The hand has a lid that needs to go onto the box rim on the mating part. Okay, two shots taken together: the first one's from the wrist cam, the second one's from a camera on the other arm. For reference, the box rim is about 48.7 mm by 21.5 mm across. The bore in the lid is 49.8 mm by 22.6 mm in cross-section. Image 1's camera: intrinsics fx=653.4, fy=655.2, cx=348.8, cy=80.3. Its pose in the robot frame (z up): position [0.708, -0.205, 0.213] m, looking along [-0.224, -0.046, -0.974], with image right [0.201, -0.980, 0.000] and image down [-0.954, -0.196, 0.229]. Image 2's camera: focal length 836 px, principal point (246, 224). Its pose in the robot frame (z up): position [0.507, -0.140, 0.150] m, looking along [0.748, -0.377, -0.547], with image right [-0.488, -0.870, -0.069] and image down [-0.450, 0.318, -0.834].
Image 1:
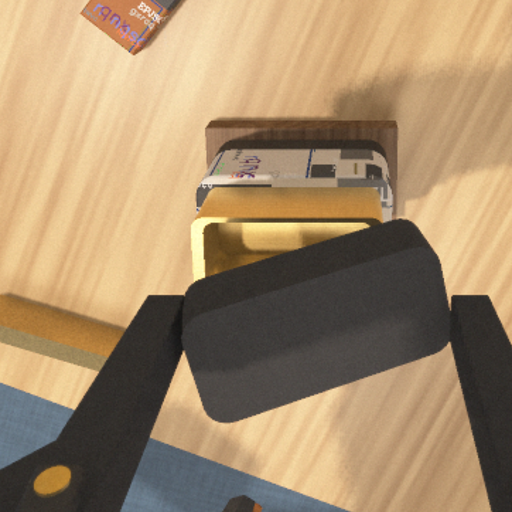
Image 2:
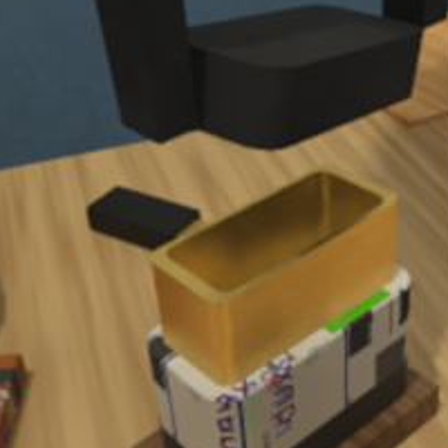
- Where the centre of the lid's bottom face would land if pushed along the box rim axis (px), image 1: (318, 249)
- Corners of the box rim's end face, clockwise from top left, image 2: (143, 256), (327, 161), (404, 196), (215, 307)
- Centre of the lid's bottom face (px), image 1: (313, 298)
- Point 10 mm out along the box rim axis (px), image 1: (284, 277)
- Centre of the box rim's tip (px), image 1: (288, 257)
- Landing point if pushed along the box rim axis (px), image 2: (299, 205)
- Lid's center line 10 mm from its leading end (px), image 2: (301, 49)
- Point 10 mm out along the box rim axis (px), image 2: (275, 180)
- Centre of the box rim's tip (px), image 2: (278, 225)
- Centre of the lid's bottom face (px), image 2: (295, 103)
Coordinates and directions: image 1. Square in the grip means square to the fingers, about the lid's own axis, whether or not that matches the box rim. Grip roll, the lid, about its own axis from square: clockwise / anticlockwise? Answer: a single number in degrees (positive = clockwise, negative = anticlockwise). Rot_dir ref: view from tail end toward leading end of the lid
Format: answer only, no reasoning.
-12
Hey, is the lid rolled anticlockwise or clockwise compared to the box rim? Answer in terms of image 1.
Anticlockwise
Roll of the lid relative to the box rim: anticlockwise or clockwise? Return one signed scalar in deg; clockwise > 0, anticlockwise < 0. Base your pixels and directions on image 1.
-12
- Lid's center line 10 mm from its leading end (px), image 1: (321, 325)
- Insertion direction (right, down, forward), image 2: [0.07, 0.83, 0.55]
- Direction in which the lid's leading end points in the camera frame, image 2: [-0.10, 0.90, 0.43]
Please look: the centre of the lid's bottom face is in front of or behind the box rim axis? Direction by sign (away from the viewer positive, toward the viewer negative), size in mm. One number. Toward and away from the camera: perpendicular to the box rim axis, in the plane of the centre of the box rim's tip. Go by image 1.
-3.2
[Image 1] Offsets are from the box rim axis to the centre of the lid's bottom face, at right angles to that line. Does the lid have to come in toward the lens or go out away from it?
out
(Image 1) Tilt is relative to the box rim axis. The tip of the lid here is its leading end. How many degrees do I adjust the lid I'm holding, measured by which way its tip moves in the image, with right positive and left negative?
12°
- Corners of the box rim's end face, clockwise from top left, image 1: (190, 217), (384, 217), (383, 295), (194, 295)
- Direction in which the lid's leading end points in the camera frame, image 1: [-0.21, -0.23, 0.95]
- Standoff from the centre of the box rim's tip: 22.5 mm
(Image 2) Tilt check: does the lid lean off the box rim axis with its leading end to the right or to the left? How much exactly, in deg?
Left, 9 degrees
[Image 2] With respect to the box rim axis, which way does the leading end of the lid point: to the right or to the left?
Left
